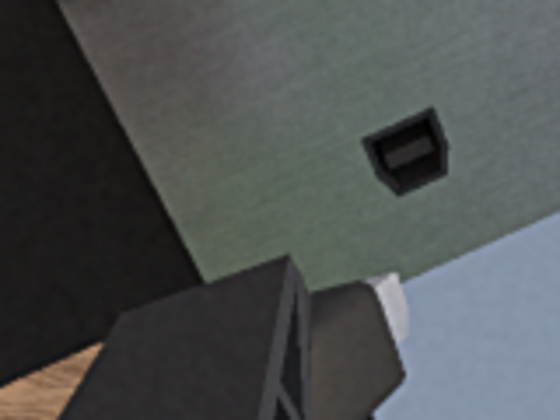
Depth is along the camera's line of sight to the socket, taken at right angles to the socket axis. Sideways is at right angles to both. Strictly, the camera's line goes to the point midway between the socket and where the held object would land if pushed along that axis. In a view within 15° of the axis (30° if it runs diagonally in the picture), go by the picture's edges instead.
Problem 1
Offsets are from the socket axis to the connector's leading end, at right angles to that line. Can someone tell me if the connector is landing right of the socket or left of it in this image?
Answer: It's landing left of it.
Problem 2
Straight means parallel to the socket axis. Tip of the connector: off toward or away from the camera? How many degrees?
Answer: Away, 21.5°
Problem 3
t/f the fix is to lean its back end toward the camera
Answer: false
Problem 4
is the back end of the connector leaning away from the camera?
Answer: no
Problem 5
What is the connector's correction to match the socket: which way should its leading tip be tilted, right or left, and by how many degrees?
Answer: Left, 26.7 degrees
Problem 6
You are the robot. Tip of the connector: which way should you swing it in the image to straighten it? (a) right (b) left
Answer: b
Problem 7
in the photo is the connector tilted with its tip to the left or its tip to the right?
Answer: right
